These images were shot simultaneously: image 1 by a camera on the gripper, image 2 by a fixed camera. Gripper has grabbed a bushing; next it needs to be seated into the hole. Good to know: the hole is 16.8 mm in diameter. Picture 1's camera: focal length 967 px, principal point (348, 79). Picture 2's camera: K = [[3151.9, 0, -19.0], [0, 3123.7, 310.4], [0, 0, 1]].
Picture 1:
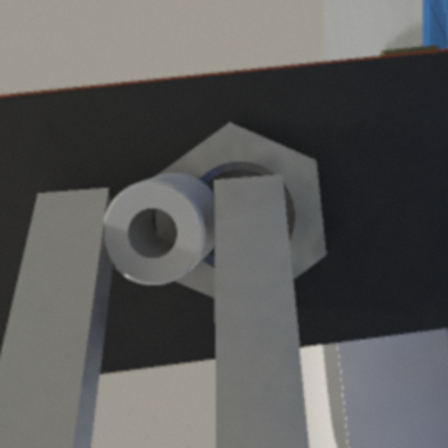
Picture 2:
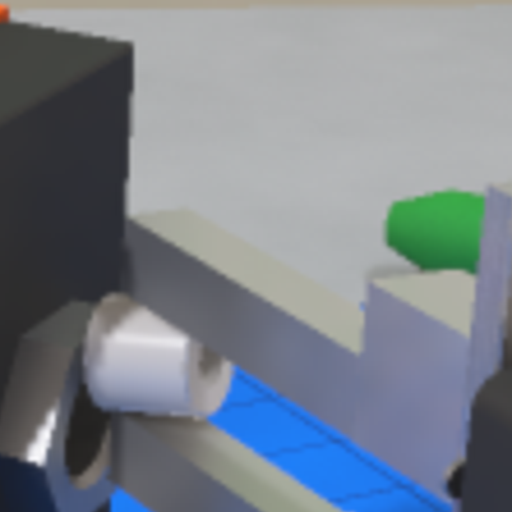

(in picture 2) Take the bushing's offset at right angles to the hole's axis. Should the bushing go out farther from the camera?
Yes
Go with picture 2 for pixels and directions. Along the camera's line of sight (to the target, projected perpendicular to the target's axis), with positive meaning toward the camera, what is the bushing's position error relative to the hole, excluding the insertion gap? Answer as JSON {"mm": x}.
{"mm": 4}
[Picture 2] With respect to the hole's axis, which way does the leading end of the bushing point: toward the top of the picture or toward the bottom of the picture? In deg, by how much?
down, 7°
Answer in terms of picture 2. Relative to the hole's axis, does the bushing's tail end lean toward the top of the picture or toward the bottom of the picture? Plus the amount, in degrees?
up, 7°
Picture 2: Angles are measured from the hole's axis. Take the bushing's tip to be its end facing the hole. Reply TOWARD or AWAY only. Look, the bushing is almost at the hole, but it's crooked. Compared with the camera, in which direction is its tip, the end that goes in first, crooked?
AWAY
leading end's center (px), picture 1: (174, 220)
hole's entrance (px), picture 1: (239, 217)
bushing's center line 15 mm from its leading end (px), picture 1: (153, 232)
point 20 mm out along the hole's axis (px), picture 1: (237, 230)
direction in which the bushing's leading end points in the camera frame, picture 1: [0.04, 0.02, 1.00]
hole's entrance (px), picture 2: (95, 422)
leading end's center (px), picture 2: (110, 351)
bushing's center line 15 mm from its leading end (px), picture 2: (206, 359)
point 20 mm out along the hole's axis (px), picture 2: (223, 453)
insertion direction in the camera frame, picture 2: [-0.88, -0.20, 0.42]
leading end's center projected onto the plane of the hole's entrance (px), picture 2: (102, 349)
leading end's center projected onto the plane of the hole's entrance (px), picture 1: (175, 219)
